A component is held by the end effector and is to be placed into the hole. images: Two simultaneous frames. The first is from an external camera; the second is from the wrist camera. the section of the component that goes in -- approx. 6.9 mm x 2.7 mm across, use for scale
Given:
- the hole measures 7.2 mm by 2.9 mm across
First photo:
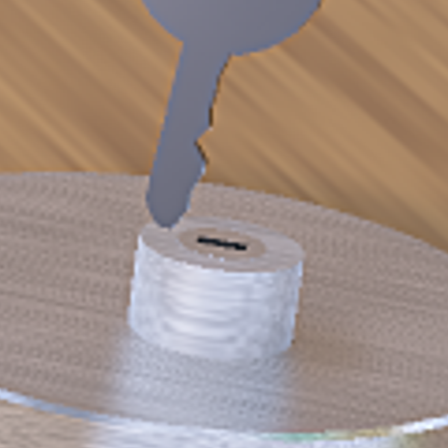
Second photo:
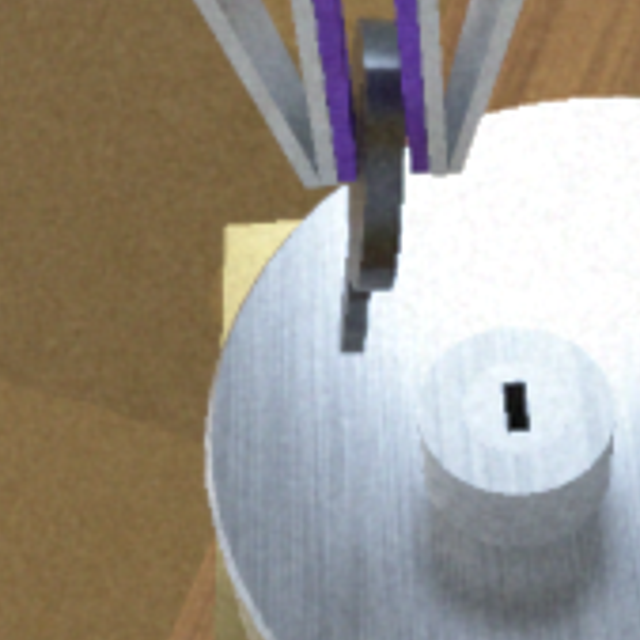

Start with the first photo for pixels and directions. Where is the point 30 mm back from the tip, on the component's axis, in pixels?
[217, 12]

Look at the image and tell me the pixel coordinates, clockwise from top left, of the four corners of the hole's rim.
[199, 236], [248, 245], [244, 251], [195, 242]

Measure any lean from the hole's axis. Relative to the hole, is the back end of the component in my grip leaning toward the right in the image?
Yes

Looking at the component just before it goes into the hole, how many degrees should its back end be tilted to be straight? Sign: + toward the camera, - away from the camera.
+7.4°

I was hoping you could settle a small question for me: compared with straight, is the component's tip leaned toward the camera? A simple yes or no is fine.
Yes

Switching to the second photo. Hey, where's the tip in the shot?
[350, 346]

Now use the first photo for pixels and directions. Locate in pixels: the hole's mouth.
[222, 243]

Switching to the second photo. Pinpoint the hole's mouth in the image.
[516, 406]

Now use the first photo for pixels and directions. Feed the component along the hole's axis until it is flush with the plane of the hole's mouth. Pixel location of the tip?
[158, 278]

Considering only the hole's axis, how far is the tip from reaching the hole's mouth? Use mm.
7.5 mm

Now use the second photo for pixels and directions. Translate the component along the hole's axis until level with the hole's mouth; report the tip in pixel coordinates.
[355, 381]

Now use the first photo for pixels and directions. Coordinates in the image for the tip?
[165, 226]

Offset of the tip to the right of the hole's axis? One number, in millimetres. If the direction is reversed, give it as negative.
-8.1

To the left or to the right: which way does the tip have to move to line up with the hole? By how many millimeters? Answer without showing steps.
right, 8.1 mm

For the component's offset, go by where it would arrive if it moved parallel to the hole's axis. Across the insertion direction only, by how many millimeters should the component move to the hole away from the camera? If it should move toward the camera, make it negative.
+18.1 mm

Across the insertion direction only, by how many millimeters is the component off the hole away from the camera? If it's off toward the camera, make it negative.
-18.1 mm

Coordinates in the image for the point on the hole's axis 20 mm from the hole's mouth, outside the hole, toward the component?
[240, 110]

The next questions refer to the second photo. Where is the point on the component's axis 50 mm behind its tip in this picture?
[382, 79]

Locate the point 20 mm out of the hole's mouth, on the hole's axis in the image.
[514, 308]

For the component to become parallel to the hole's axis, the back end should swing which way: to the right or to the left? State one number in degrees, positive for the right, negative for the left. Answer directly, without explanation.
-8.1

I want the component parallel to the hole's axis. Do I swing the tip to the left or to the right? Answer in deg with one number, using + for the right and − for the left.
8.1

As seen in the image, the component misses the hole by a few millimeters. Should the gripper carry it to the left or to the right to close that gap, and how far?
To the right, 19.1 mm
